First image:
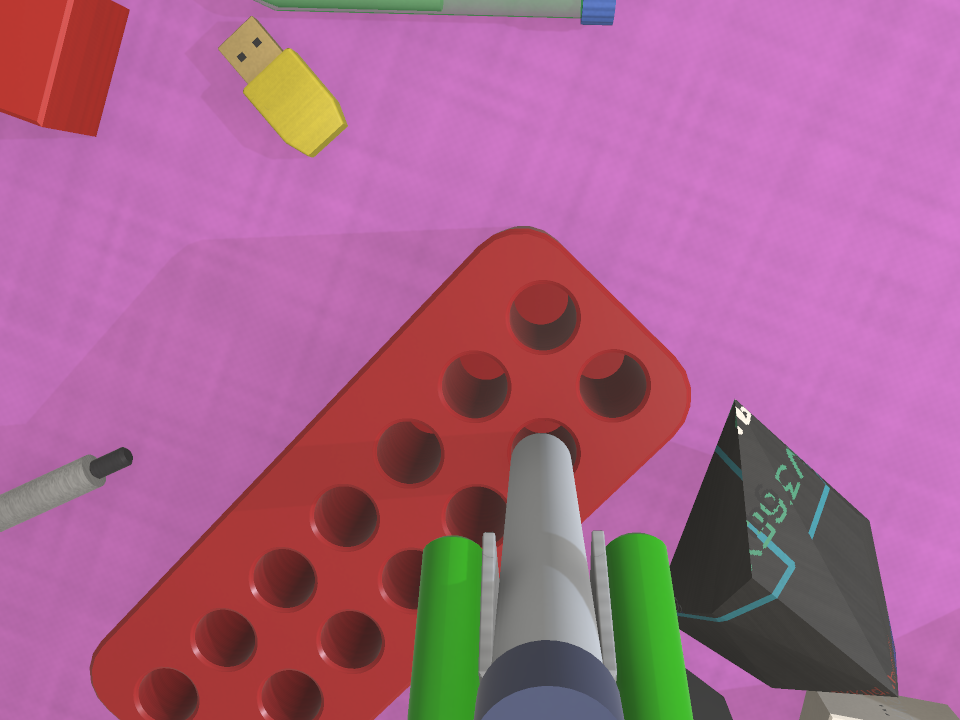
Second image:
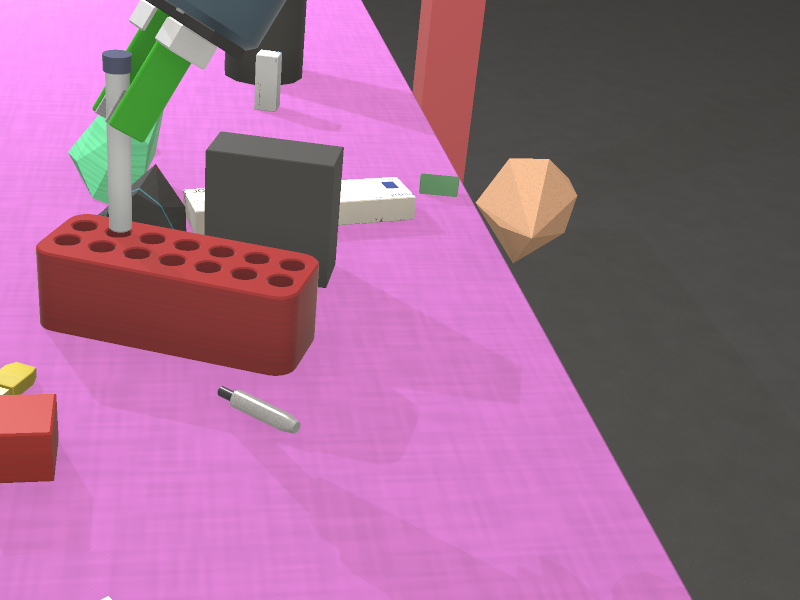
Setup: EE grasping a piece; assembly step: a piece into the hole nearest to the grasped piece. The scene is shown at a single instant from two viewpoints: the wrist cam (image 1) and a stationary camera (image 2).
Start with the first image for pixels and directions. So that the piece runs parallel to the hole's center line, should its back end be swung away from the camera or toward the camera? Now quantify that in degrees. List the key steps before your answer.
Leading end at [541, 461]
50 mm back along its center line: [543, 553]
If it were straight, that would be at [543, 553]
The difference has a component of 0.0 px toward the camera
At about 6.2 px/mm, that's 0.0 / 6.2 = 0.0 mm
Its back end leans asin(0.0 / 50) = 0° that way
So: 0 degrees
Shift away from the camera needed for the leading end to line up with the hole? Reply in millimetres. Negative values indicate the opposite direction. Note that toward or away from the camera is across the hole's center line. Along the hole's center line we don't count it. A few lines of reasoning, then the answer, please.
The first image: leading end at [541, 461], hole at [543, 453]
The second image: leading end at [120, 228], hole at [118, 231]
Let g be the gap along the axis, d the offset away from the first image's camera, and s the offset to the right in the first image
s ≈ -0.7 mm
In the first image it looks 1.6 mm out along the axis: 0.27 g + 0.96 d + 0.01 s = 1.6
In the second image it looks 2.0 mm out along the axis: 0.91 g + 0.15 d + 0.39 s = 2.0
Solving: g = 2.3 mm, d = 1.0 mm
So: -1.0
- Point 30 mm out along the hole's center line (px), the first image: [545, 499]
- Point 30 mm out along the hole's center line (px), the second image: [117, 182]
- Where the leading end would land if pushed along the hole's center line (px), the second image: [120, 232]
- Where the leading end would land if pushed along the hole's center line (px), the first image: [540, 458]
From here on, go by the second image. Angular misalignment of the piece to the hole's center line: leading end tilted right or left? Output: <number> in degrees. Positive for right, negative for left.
0
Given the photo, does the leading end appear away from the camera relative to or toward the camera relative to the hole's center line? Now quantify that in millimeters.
Toward, 0.3 mm
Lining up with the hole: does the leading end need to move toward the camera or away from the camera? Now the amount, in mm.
Away, 0.3 mm
